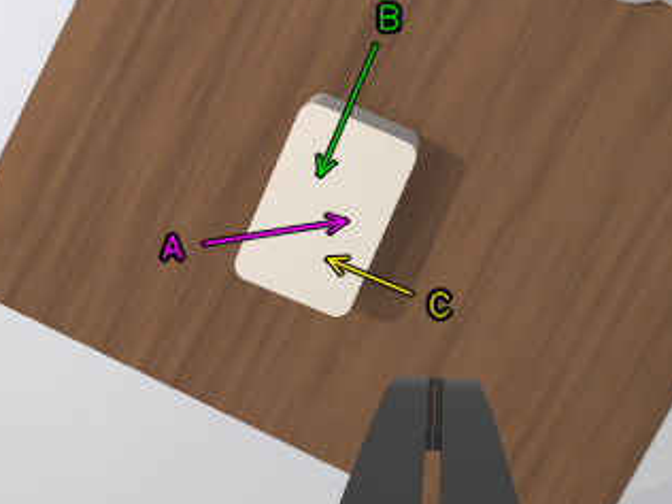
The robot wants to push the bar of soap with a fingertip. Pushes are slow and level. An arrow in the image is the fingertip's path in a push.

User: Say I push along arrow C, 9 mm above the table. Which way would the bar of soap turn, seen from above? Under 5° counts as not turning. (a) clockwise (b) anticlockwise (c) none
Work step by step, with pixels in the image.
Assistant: The push goes from [411, 293] to [328, 259].
In the image, it goes mostly left.
The center of mass is at [329, 202].
The push's line passes below the center of mass.
Pushing left, below the center of mass, turns it clockwise.
Answer: a
